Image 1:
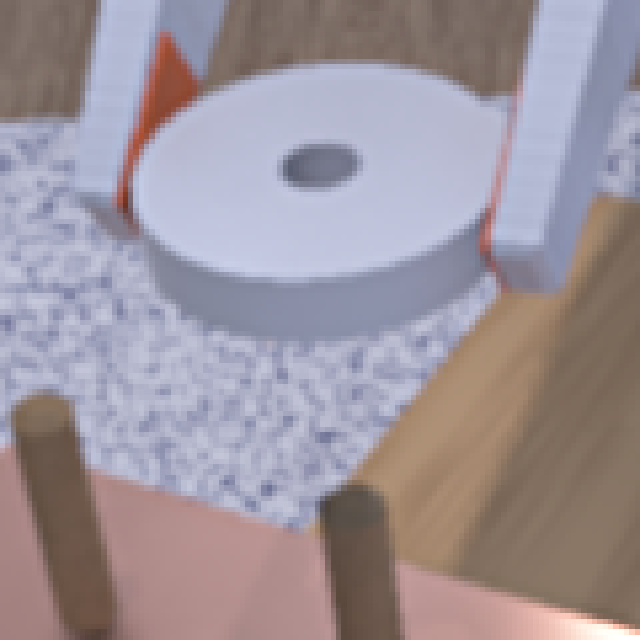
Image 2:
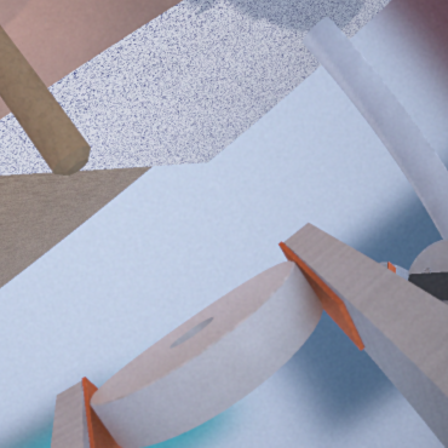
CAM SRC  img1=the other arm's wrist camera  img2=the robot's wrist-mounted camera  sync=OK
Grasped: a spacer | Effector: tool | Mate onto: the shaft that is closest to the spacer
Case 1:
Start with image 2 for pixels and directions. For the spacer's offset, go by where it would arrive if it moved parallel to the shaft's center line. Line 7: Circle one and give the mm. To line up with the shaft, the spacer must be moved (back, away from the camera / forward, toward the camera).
Back, away from the camera, 3.4 mm

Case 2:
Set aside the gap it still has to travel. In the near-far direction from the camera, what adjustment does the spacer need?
Move it farther from the camera.
